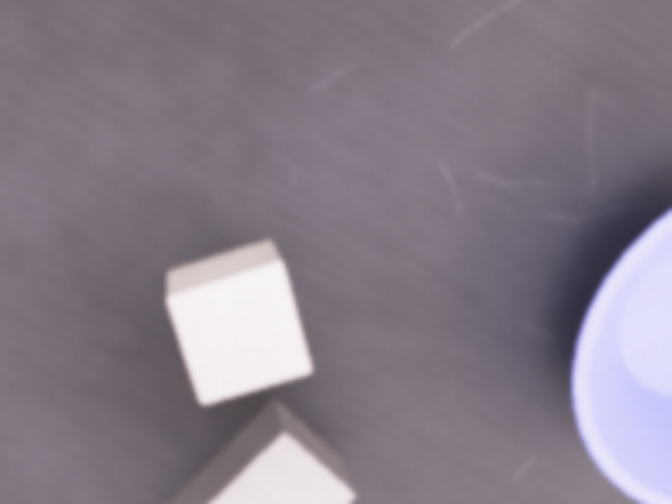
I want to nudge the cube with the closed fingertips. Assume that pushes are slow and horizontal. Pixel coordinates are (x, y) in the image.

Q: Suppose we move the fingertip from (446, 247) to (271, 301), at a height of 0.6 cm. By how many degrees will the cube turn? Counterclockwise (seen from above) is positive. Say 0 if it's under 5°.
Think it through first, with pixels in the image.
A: In the image, it goes mostly left.
The center of mass is at (237, 320). Projected to the push's height, it's at (235, 311).
The push's line passes through the center of mass.
Pushing left, through the center of mass, slides it with almost no turn.
Answer: 0
